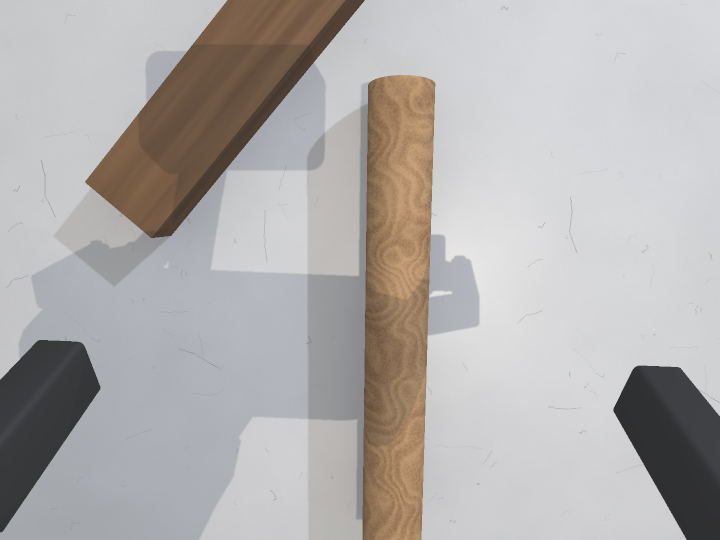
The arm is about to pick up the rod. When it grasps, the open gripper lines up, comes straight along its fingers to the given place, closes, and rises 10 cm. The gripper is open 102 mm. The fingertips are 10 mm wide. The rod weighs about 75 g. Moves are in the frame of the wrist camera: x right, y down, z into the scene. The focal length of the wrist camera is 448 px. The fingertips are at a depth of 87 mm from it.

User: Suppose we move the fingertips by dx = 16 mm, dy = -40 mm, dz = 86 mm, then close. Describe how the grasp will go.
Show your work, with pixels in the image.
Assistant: Open fingertips: (267, 215) and (531, 226)
Their height above the table: 35 mm
Way in: clear.
Between the pads: nothing. They close 6 mm short of it.
Answer: The fingers miss it, and close on air.
